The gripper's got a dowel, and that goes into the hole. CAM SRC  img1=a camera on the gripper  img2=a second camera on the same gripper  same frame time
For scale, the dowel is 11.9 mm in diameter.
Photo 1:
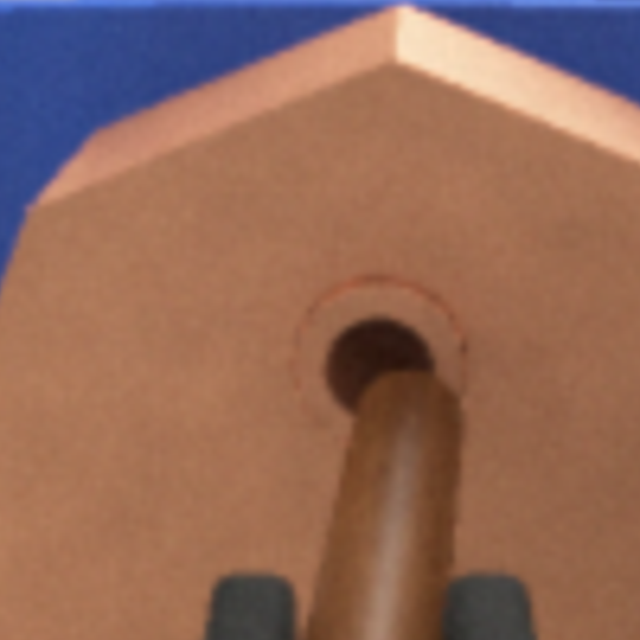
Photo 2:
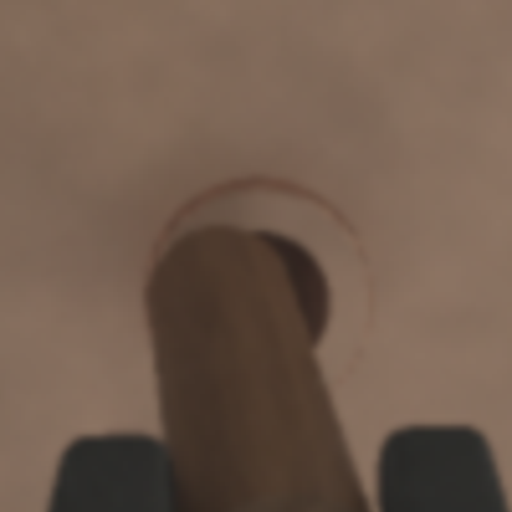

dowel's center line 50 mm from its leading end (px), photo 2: (264, 497)
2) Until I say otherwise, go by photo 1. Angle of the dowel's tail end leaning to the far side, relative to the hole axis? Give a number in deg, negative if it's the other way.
1.0
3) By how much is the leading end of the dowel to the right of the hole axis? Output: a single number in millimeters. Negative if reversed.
4
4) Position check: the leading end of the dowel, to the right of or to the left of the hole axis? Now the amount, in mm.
right, 4 mm
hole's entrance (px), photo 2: (258, 303)
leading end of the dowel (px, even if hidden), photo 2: (218, 294)
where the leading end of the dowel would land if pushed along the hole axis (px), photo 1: (410, 395)
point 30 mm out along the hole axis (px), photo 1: (372, 466)
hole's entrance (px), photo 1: (379, 370)
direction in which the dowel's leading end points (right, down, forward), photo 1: [0.07, -0.39, 0.92]
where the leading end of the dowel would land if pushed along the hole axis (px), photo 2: (216, 271)
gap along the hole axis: 7 mm
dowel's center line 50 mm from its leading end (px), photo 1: (378, 622)
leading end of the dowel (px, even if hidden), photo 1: (410, 417)
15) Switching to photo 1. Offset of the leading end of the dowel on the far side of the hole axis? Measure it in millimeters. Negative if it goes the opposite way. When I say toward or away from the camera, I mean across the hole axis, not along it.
3
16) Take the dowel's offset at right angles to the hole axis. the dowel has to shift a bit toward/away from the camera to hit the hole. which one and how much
toward, 3 mm
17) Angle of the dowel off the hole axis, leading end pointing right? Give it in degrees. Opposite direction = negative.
2.6
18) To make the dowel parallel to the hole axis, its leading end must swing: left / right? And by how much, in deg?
left, 2.6°
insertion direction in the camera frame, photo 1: [0.03, -0.38, 0.93]
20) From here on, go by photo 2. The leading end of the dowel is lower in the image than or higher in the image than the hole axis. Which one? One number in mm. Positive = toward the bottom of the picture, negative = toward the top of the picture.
-3
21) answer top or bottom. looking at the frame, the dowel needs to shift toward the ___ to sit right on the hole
bottom
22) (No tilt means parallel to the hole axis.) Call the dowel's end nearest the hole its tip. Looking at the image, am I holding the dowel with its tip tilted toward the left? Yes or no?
Yes
